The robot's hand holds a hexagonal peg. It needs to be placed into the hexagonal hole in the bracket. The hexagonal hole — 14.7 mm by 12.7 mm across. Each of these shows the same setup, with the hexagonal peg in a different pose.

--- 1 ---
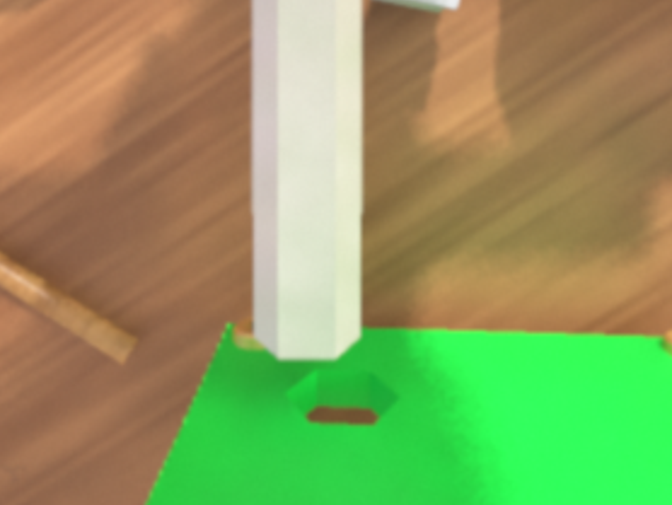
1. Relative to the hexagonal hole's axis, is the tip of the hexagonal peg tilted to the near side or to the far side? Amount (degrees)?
0°
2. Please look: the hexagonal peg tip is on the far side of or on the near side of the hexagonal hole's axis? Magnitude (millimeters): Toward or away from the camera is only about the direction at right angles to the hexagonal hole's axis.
2.1 mm to the far side
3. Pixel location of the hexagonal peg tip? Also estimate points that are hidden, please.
(306, 336)
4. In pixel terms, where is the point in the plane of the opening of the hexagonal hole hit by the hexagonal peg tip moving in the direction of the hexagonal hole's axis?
(306, 386)
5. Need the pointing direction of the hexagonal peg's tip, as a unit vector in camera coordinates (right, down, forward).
[0.00, 1.00, 0.05]

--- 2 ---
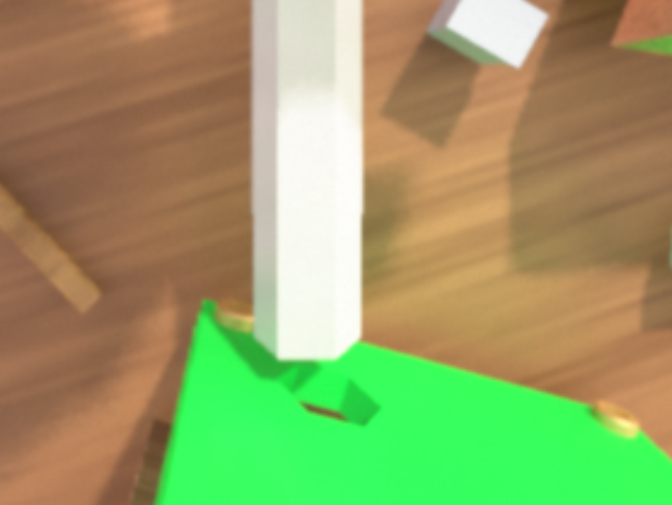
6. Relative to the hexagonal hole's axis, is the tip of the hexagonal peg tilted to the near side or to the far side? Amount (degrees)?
5° to the far side
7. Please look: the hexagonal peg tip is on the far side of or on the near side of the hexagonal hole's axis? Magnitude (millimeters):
1.6 mm to the near side
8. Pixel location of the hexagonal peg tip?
(306, 336)
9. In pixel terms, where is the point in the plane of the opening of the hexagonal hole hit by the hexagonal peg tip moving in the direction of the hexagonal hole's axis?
(291, 384)
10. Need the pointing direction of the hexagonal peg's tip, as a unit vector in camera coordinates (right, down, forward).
[0.00, 1.00, 0.05]

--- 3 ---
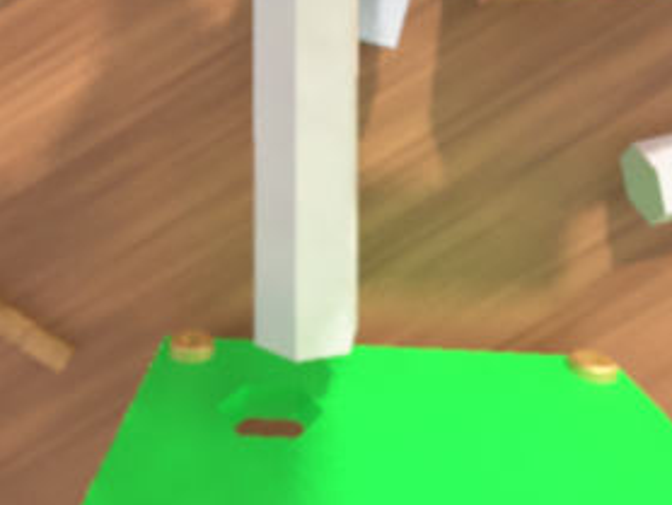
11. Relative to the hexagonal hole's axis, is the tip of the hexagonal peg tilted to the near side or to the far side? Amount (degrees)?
0°
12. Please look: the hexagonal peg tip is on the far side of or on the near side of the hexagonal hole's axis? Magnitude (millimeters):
2.6 mm to the near side
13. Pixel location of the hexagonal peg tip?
(307, 336)
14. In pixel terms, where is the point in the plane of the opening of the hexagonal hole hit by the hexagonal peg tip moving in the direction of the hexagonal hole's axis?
(302, 421)
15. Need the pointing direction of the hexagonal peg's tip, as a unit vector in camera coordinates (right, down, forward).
[0.00, 1.00, 0.05]

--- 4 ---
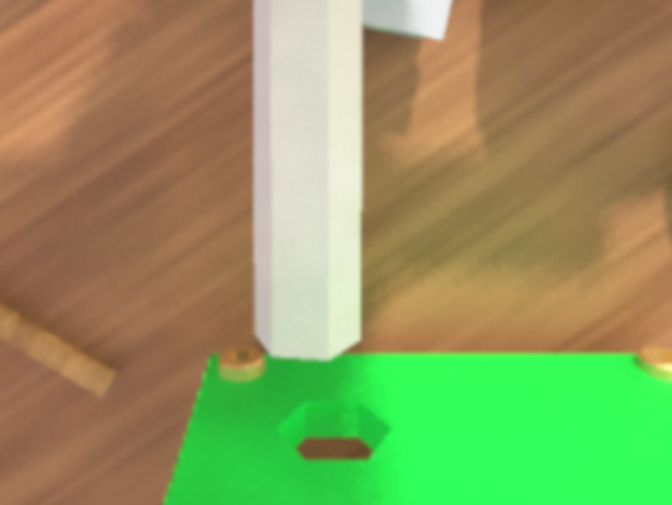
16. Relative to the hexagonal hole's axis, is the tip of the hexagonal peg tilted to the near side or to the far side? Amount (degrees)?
0°
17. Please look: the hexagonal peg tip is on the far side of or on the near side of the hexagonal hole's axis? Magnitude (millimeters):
2.4 mm to the far side
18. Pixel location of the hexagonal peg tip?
(306, 336)
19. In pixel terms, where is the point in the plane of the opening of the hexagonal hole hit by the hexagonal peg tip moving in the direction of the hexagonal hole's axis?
(306, 417)
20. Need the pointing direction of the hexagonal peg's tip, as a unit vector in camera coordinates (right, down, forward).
[0.00, 1.00, 0.05]

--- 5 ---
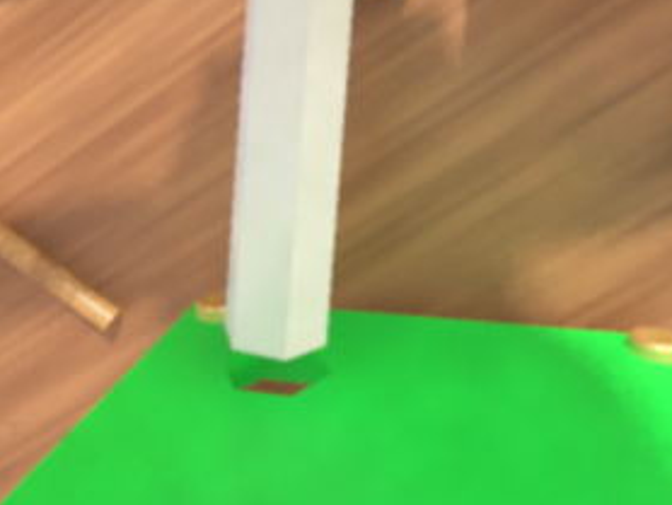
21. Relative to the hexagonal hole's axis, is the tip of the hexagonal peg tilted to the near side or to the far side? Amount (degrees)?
1° to the far side
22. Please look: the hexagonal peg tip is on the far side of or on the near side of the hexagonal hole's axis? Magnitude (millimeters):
0.2 mm to the far side
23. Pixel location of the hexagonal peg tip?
(274, 334)
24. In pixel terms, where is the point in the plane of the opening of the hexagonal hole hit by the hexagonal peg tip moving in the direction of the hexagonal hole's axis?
(274, 367)
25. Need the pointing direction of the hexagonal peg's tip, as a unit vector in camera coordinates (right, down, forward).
[-0.07, 1.00, 0.06]

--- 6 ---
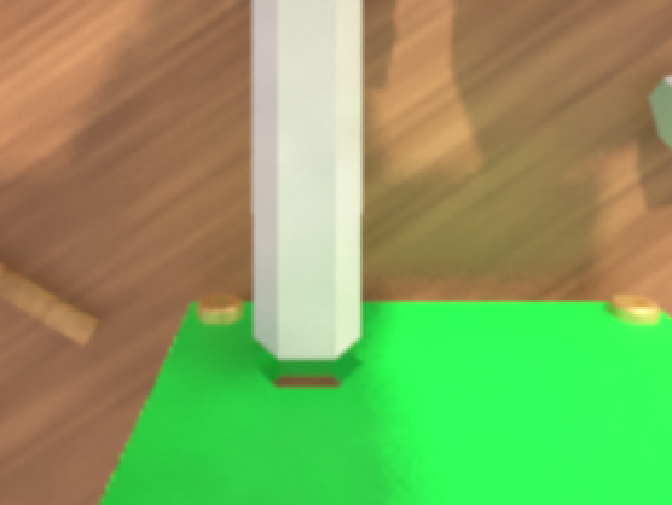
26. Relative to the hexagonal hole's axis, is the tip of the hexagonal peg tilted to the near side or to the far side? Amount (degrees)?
0°
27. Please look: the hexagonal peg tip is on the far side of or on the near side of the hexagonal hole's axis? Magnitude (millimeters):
0.0 mm
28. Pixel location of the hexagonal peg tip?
(306, 336)
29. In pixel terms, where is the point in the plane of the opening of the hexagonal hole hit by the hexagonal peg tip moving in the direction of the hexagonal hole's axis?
(306, 362)
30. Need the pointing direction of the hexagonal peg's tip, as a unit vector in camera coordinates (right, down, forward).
[0.00, 1.00, 0.05]

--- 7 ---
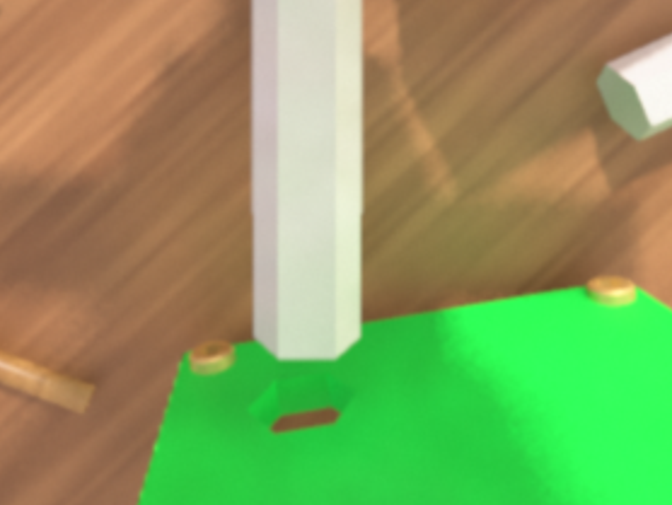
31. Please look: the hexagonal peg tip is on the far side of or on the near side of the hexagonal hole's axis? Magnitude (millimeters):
0.9 mm to the near side
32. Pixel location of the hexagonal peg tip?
(306, 336)
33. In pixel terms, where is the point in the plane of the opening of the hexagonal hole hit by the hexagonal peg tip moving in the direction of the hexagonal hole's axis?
(316, 401)
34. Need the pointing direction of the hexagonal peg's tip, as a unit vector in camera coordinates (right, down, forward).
[0.00, 1.00, 0.05]

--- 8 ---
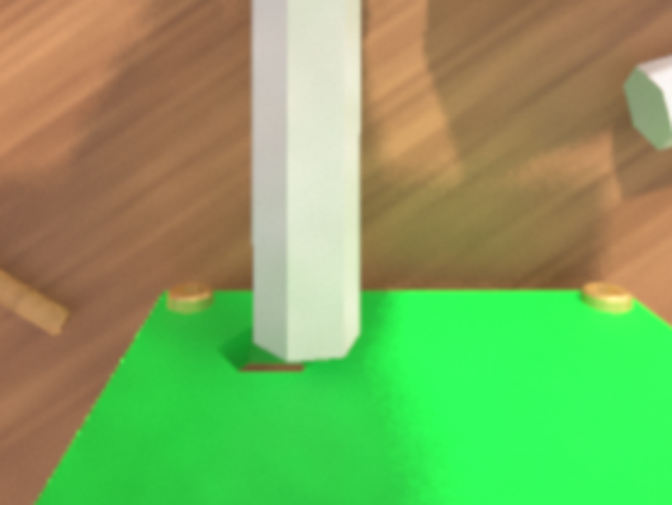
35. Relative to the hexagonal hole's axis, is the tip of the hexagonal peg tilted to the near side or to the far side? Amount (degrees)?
0°
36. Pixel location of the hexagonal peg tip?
(307, 337)
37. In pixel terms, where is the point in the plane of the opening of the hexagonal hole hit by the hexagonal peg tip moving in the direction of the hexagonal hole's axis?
(307, 348)
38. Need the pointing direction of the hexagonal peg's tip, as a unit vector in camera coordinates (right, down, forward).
[0.00, 1.00, 0.05]
